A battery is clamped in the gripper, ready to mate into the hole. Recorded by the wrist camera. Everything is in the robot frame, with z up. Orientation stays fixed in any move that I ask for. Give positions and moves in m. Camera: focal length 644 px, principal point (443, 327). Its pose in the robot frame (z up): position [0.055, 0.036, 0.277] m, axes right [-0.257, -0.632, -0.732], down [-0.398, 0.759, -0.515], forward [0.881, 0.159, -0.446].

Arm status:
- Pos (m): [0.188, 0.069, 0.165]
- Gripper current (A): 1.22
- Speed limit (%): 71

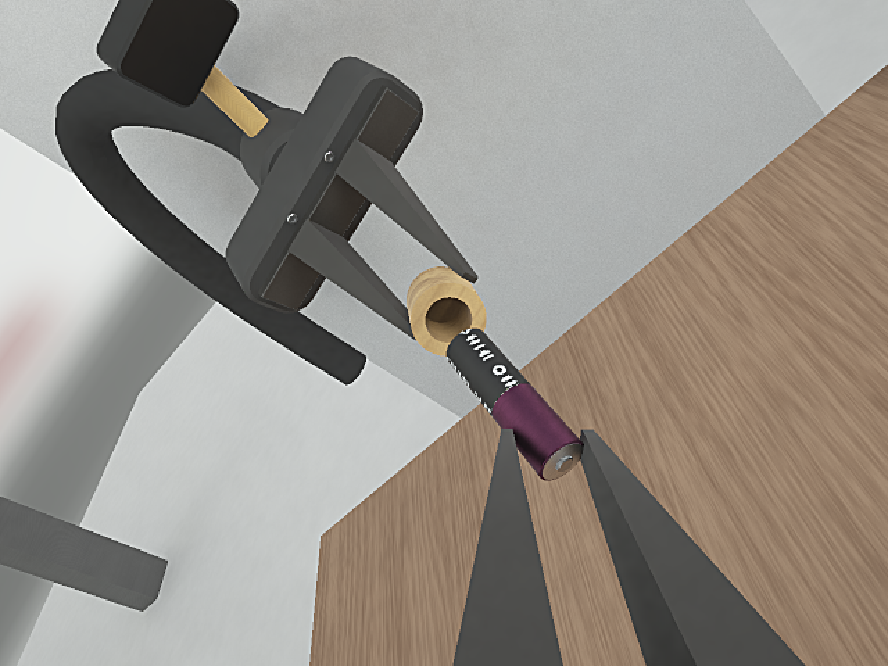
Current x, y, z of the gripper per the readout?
[0.188, 0.069, 0.165]
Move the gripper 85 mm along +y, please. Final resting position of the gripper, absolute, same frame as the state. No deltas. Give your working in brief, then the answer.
Now at [0.188, 0.069, 0.165]
Move by [0.000, 0.085, 0.000]
x: 0.188 + 0.000 = 0.188
y: 0.069 + 0.085 = 0.154
z: 0.165 + 0.000 = 0.165
=> [0.188, 0.154, 0.165]
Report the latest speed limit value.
71%
